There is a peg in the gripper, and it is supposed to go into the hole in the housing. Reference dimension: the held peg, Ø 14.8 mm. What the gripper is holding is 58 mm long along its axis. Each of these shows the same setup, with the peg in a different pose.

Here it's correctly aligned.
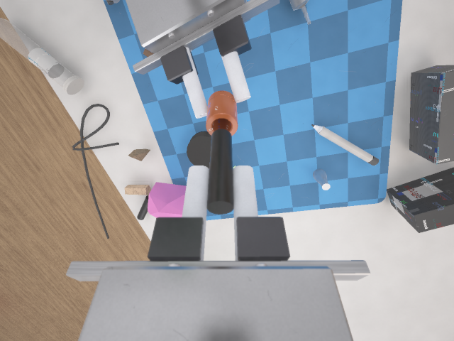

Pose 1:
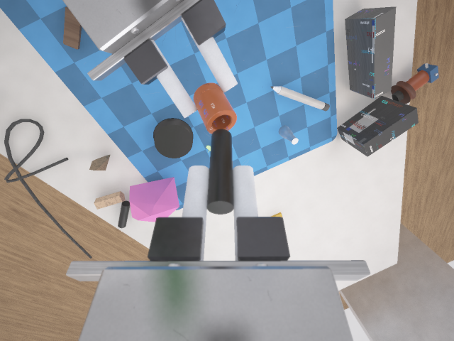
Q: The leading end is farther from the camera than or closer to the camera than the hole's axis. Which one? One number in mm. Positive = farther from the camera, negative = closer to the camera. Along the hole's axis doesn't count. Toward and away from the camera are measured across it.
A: 1.4
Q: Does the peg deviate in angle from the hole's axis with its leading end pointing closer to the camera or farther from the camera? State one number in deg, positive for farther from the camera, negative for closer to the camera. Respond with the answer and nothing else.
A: 17.0
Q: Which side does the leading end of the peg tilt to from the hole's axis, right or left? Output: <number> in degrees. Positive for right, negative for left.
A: 17.8
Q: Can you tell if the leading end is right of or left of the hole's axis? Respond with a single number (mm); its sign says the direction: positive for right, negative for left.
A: -4.8
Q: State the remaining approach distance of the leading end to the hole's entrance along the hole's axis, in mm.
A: 9.6 mm

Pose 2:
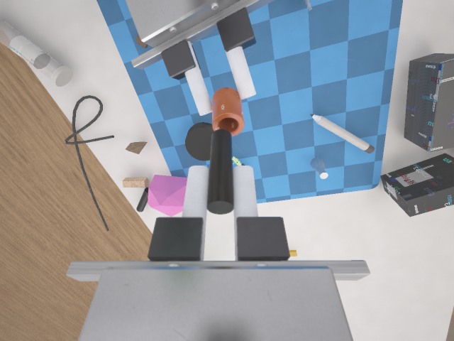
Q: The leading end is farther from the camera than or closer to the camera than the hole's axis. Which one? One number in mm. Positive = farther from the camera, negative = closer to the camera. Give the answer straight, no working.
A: 0.1
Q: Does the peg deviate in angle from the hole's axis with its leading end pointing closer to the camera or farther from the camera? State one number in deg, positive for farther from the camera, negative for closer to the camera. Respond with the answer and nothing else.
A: 4.5
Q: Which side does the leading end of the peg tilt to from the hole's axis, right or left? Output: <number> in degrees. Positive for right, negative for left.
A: 2.4
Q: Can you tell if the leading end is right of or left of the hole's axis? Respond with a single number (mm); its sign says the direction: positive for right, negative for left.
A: -5.5
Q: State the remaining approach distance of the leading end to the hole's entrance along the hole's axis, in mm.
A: 10.7 mm

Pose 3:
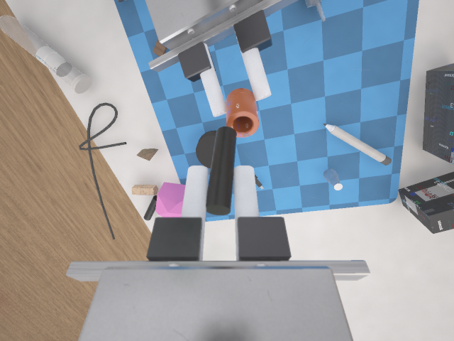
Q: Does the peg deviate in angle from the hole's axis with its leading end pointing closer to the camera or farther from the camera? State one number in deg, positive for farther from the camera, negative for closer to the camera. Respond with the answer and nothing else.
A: -5.6
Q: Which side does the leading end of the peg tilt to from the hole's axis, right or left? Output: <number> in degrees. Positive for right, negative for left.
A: 5.4
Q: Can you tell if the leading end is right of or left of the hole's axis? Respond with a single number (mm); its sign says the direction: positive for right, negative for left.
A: -12.0
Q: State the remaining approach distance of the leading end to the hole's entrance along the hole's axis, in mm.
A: 8.9 mm
